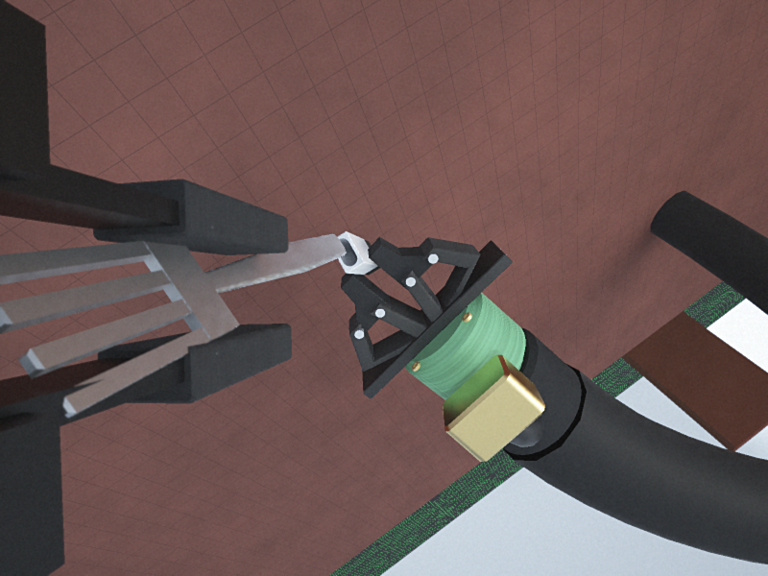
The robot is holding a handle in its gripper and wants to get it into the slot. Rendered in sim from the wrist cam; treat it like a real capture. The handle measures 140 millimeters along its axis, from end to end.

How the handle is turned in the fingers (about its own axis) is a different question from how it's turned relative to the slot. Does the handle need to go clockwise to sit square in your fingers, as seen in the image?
Yes
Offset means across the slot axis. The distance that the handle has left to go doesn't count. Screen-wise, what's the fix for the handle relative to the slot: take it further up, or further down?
Take it further down on the screen.
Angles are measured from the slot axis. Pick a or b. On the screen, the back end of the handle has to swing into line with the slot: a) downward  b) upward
b
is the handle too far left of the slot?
no
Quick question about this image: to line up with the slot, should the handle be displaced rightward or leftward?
It should be displaced leftward.
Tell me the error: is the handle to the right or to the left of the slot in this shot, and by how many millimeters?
To the right, 2.4 millimeters
